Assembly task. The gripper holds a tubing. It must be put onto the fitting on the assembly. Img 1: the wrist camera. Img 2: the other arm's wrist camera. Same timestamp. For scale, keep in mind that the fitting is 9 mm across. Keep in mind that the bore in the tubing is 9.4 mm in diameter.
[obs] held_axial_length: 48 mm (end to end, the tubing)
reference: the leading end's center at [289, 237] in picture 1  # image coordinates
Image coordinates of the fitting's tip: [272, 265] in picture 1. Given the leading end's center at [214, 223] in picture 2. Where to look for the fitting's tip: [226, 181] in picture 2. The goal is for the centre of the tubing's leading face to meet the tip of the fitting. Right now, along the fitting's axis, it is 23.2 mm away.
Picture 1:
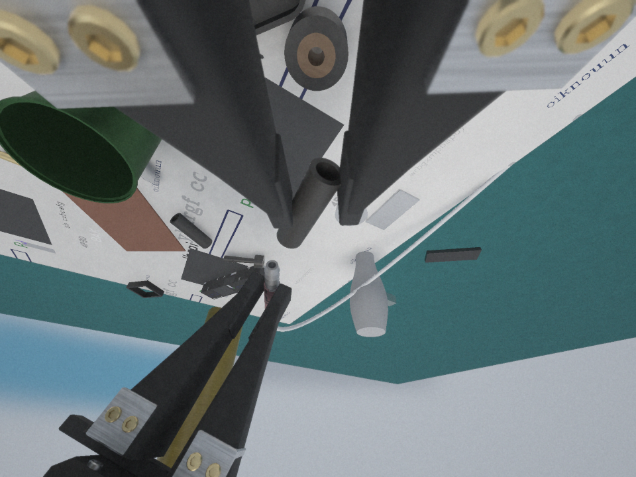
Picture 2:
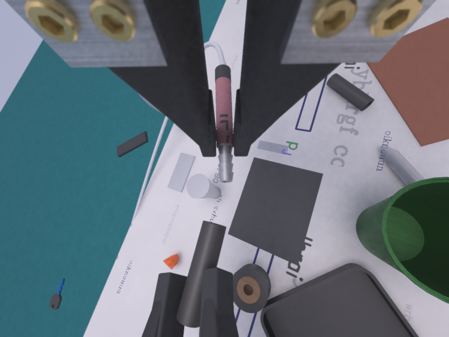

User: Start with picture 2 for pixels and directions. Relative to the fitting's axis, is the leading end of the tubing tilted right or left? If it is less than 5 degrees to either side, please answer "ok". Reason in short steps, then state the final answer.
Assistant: Leading end at [214, 223]
30 mm back along its center line: [199, 280]
If it were straight, that would be at [215, 282]
The difference has a component of 15.8 px left
At about 1.89 px/mm, that's 15.8 / 1.89 = 8.4 mm
Its tail end leans asin(8.4 / 30) = 16° that way, so its leading end points right
Answer: right
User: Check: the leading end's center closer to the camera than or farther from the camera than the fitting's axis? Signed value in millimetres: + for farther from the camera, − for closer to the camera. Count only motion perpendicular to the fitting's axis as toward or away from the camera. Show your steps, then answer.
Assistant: Picture 2: leading end at [214, 223], fitting at [226, 181]
Picture 1: leading end at [289, 237], fitting at [272, 265]
Let g be the gap along the axis, d the offset away from picture 2's camera, and s the offset to the right in picture 2
s ≈ -7.1 mm
In picture 2 it looks 23.8 mm out along the axis: 0.98 g + 0.19 d + 0.01 s = 23.8
In picture 1 it looks 14.1 mm out along the axis: 0.57 g + 0.71 d + 0.41 s = 14.1
Solving: g = 23.3 mm, d = 5.2 mm
Answer: 5.2
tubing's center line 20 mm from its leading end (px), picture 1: [302, 214]
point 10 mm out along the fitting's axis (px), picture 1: [272, 254]
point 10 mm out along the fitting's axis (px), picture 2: [226, 199]
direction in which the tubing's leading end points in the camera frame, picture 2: [0.25, -0.93, 0.26]
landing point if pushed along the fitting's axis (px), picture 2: [214, 183]
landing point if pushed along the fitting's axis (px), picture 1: [287, 263]
